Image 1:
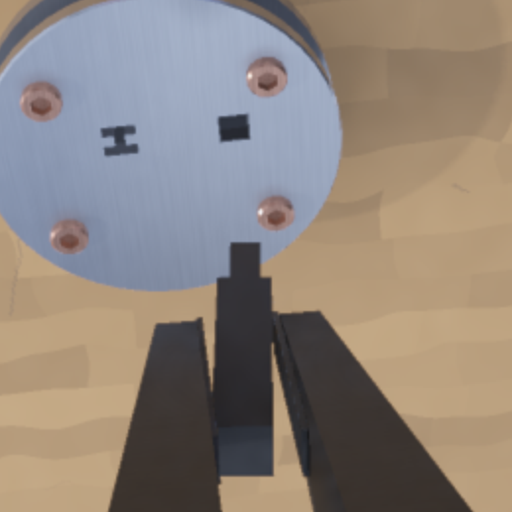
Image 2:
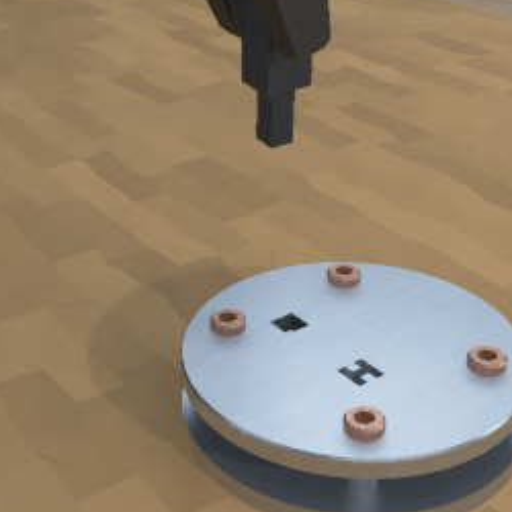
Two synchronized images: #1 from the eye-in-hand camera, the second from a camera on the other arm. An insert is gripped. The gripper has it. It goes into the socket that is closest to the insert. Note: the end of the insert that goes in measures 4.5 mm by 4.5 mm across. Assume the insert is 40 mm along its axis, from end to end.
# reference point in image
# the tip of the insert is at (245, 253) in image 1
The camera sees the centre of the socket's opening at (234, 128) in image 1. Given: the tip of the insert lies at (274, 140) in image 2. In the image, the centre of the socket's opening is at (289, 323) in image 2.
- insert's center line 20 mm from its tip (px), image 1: (244, 345)
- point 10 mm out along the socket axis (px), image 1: (239, 162)
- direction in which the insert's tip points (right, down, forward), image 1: [0.00, -0.64, 0.77]
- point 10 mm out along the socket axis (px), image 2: (290, 276)
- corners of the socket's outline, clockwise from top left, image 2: (270, 322), (291, 313), (308, 324), (287, 333)
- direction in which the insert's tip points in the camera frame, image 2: [0.00, 0.88, 0.47]
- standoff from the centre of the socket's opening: 39.0 mm
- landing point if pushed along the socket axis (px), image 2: (274, 335)
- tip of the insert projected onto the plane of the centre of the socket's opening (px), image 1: (223, 105)

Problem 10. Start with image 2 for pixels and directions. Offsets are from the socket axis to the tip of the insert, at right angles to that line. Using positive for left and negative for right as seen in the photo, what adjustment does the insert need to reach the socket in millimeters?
-2.9 mm

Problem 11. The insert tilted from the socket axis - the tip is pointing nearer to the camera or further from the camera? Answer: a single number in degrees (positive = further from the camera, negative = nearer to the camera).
6.3

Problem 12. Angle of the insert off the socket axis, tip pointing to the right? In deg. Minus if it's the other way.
-1.6

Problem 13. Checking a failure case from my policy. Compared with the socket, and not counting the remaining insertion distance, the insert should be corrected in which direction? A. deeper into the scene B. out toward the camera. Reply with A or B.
A

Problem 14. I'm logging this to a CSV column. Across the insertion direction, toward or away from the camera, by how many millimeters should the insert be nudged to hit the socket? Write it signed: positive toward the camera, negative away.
-4.2

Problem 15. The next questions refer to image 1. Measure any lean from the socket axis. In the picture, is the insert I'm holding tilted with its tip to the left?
No

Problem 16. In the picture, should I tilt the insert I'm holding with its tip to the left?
Yes

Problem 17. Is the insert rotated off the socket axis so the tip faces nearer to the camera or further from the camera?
further

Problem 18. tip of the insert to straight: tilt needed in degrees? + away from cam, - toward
-3.0°
